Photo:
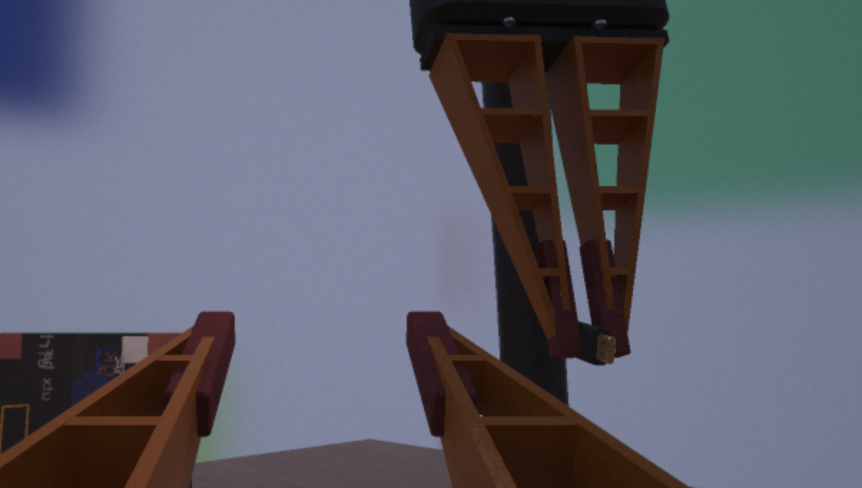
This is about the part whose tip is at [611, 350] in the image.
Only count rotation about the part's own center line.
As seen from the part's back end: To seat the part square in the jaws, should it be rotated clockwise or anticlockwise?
Clockwise
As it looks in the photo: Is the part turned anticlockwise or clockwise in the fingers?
Clockwise
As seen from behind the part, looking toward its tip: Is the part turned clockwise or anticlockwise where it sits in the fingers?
Anticlockwise
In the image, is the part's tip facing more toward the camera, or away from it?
Toward
